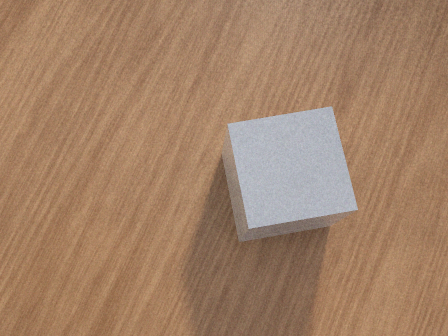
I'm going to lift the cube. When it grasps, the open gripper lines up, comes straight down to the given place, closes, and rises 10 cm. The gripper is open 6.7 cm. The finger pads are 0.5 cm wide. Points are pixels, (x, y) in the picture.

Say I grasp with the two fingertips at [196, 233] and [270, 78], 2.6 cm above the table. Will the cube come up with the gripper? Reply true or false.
false
